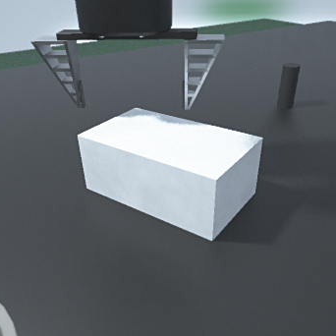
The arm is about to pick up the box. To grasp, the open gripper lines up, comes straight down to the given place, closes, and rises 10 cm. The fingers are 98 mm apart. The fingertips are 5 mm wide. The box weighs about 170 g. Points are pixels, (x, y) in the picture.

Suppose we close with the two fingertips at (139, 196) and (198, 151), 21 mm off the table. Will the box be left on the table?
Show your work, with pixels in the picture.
Way in: clear.
The fingers overlap it by 36 mm from their tips.
Width at the pads: 82 mm
Once gripped, the pads press on it head-on.
Weight: about 170 g
Center of mass: (168, 164), 4 mm horizontally from the middle of where it's gripped
The pads can hold that.
Answer: No
